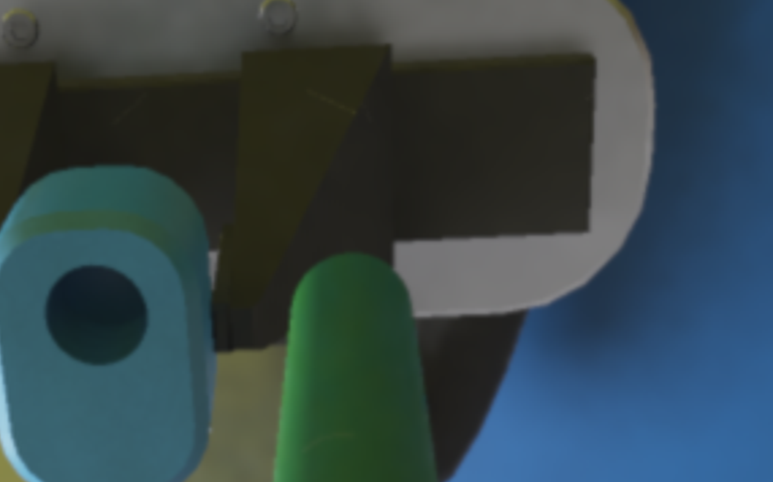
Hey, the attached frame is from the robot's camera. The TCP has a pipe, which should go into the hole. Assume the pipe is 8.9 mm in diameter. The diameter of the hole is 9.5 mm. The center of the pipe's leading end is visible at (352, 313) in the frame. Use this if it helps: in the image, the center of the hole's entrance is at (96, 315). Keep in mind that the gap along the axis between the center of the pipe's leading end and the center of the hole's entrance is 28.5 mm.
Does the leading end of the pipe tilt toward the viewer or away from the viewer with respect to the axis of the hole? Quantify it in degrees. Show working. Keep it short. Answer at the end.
Leading end at (352, 313)
30 mm back along its center line: (354, 443)
If it were straight, that would be at (365, 471)
The difference has a component of 26.0 px toward the viewer
At about 15.99 px/mm, that's 26.0 / 15.99 = 1.6 mm
Its back end leans asin(1.6 / 30) = 3° that way, so its leading end points away from the viewer
Answer: Away, 3°
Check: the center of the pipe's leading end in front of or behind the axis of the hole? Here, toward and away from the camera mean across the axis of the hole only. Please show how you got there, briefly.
Leading end at (352, 313), hole at (96, 315)
Gap along the axis ≈ 28.5 mm
Pushed straight in, it lands at (343, 213)
Its miss has a component of 139.7 px toward the viewer
Scale that way ≈ 10.99 px/mm
Offset = 139.7 / 10.99 = 12.7 mm
Answer: In front
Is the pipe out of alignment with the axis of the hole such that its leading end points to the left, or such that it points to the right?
Right
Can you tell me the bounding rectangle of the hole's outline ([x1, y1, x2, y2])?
[44, 264, 148, 365]
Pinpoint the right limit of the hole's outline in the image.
(147, 323)
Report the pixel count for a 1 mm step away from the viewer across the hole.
10.6
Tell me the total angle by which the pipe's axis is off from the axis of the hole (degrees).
4°
